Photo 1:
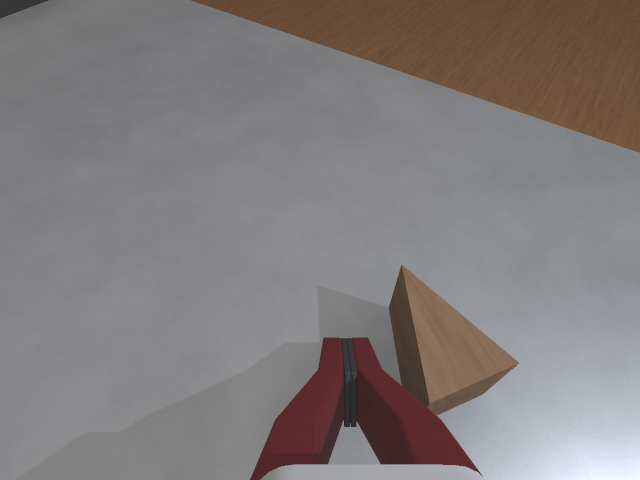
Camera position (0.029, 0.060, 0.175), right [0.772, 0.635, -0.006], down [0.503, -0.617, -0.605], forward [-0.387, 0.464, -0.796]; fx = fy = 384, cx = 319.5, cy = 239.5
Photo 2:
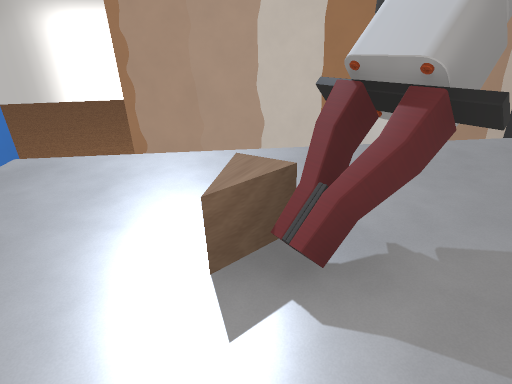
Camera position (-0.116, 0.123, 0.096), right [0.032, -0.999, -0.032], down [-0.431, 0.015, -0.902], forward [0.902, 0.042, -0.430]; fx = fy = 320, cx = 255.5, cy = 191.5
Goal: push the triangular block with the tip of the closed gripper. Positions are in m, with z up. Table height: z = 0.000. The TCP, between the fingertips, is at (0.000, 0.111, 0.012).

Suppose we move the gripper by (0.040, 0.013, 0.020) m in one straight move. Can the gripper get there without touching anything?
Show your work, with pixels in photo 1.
Path of the gripper's tip: (345, 360) to (457, 383)
Height above the table: 0.012 m to 0.032 m
After 0.016 m, a finger hits the triangular block at (430, 403).
Answer: No.

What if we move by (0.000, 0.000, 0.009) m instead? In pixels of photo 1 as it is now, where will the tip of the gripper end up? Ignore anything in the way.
(346, 352)
